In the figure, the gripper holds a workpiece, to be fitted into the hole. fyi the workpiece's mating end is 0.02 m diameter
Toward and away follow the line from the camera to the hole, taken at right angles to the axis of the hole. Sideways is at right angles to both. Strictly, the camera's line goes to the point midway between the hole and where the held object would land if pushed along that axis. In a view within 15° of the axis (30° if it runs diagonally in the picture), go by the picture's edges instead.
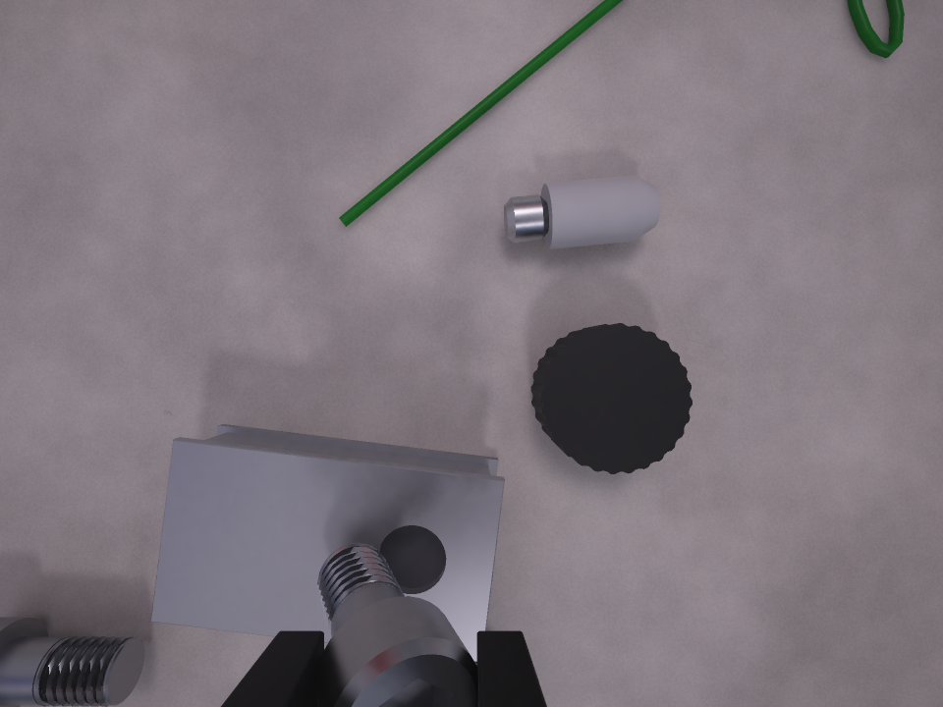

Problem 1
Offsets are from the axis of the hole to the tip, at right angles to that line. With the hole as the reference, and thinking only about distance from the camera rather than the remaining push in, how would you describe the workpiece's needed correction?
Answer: Closer to the camera

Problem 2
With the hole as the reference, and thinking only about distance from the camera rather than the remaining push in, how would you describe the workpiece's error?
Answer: Further from the camera than the target

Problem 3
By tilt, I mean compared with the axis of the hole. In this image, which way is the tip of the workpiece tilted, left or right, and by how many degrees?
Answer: Left, 24 degrees

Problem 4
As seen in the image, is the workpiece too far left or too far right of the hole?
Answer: Too far left
